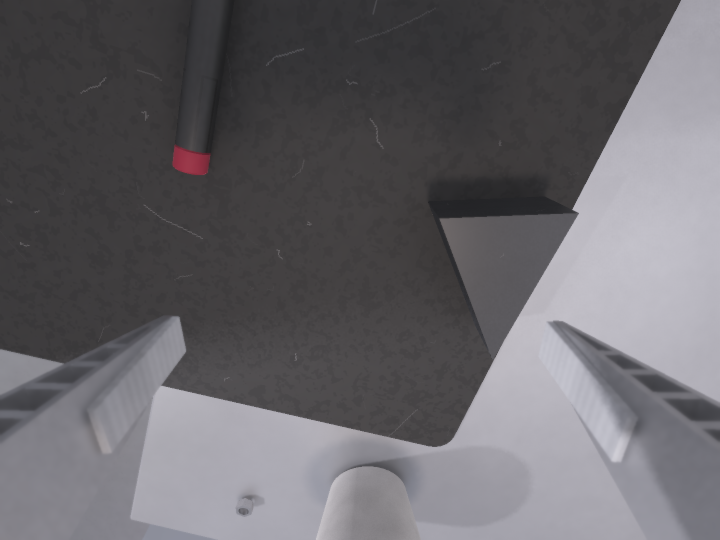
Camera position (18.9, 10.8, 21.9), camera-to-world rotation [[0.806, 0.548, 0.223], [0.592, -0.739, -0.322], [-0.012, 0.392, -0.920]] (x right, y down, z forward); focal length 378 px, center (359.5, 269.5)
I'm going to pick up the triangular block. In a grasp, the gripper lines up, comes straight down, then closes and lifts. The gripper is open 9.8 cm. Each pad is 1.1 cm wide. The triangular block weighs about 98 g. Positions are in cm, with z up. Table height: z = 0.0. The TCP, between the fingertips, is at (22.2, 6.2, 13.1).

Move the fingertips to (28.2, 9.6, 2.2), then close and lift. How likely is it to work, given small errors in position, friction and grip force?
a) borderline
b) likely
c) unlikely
b

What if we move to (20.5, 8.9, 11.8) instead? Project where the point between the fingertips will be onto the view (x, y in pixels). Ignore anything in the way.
(370, 209)

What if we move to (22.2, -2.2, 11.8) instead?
(230, 468)

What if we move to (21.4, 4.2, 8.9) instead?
(315, 299)

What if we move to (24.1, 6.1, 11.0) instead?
(406, 331)

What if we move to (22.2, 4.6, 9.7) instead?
(338, 313)

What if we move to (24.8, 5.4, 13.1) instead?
(416, 399)

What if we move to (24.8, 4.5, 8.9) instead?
(390, 339)

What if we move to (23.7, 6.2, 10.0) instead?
(394, 308)
